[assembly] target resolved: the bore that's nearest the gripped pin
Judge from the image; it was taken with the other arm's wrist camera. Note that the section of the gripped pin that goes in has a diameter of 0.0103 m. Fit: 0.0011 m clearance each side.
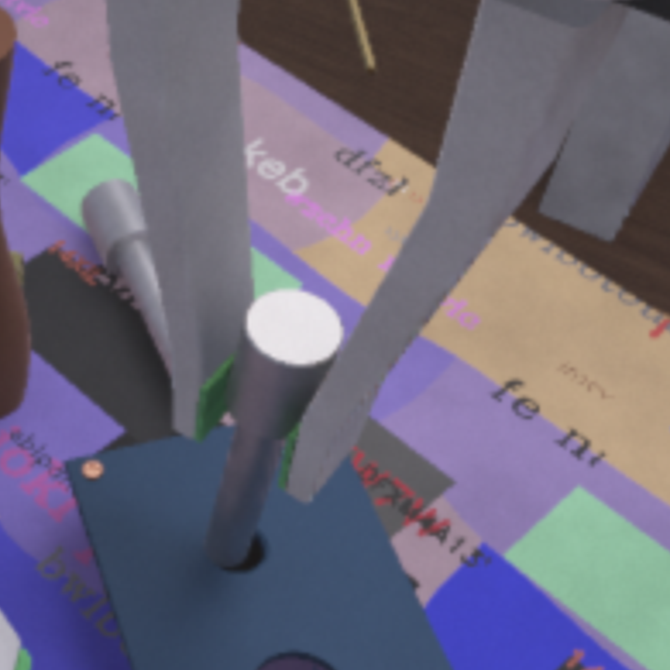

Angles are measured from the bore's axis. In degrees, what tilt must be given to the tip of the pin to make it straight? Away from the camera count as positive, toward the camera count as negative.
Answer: -2°
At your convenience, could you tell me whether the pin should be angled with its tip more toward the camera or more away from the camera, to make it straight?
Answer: Toward
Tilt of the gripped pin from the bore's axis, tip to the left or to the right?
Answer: left
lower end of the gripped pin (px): [225, 546]
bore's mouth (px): [238, 547]
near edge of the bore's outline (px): [233, 570]
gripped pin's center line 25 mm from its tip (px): [244, 487]
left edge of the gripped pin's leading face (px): [203, 541]
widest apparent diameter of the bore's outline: 55 px
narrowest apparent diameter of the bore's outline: 46 px
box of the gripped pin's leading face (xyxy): [203, 527, 248, 566]
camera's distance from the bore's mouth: 29.4 cm
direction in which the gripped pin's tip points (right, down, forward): [-0.07, 0.52, 0.85]
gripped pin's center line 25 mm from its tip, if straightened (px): [237, 483]
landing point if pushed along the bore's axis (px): [224, 551]
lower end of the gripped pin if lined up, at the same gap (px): [238, 543]
